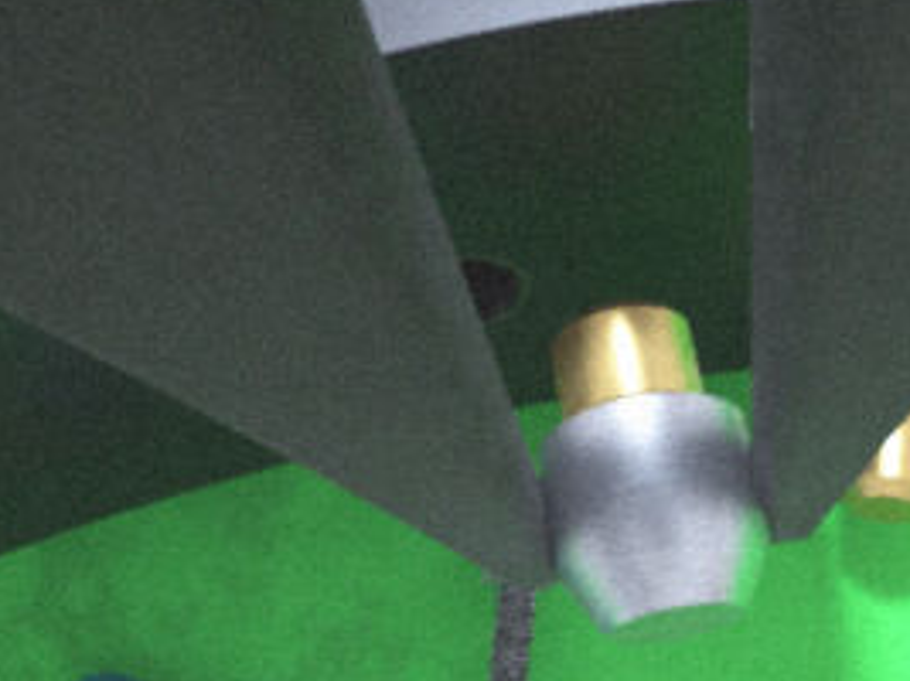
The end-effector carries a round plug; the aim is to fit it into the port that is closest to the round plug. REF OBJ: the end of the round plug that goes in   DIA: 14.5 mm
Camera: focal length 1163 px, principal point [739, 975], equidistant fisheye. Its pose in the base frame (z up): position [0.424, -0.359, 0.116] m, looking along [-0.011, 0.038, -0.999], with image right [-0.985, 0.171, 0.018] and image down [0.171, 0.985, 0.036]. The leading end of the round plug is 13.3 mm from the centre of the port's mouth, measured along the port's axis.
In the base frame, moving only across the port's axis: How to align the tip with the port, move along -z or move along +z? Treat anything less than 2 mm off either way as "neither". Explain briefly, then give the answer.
Move right ≈ -16.7 mm, along [-1.00, 0.00, -0.07]
Move to the far side ≈ 9.6 mm, along [0.07, 0.00, -1.00]
z: -16.7 × -0.07 + 9.6 × -1.0 = -8.4 mm
So: -z
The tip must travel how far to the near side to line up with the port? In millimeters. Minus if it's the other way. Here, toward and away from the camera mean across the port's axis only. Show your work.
Tip at [616, 324], port at [457, 295]
Gap along the axis ≈ 13.3 mm
Pushed straight in, it lands at [600, 226]
Its miss has a component of 45.7 px to the near side
Scale that way ≈ 4.75 px/mm
Offset = 45.7 / 4.75 = 9.6 mm
So: -9.6
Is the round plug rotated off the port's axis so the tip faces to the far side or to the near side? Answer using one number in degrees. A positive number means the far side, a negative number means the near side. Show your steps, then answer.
Tip at [616, 324]
30 mm back along its center line: [669, 585]
If it were straight, that would be at [661, 584]
The difference has a component of 2.6 px to the far side
At about 3.12 px/mm, that's 2.6 / 3.12 = 0.8 mm
Its back end leans asin(0.8 / 30) = 2° that way, so its tip points to the near side
So: -2
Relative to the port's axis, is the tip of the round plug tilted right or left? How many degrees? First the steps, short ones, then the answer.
Tip at [616, 324]
30 mm back along its center line: [669, 585]
If it were straight, that would be at [661, 584]
The difference has a component of 8.5 px right
At about 10.26 px/mm, that's 8.5 / 10.26 = 0.8 mm
Its back end leans asin(0.8 / 30) = 2° that way, so its tip points left
So: left, 2°
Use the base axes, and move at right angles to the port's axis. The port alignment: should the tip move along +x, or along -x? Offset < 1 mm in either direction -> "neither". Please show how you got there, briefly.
Move right ≈ -16.7 mm, along [-1.00, 0.00, -0.07]
Move to the far side ≈ 9.6 mm, along [0.07, 0.00, -1.00]
x: -16.7 × -1.0 + 9.6 × 0.07 = 17.4 mm
So: +x
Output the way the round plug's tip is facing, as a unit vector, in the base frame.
[0.03, -1.00, 0.03]
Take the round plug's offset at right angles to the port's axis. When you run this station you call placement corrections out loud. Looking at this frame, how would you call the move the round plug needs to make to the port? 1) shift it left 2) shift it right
1
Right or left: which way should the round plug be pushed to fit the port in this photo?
It should be pushed to the left.
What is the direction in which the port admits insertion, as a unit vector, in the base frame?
[0.00, -1.00, 0.00]
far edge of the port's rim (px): [464, 325]
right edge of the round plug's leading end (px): [664, 317]
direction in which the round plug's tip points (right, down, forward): [-0.19, -0.98, -0.07]
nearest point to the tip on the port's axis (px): [468, 390]
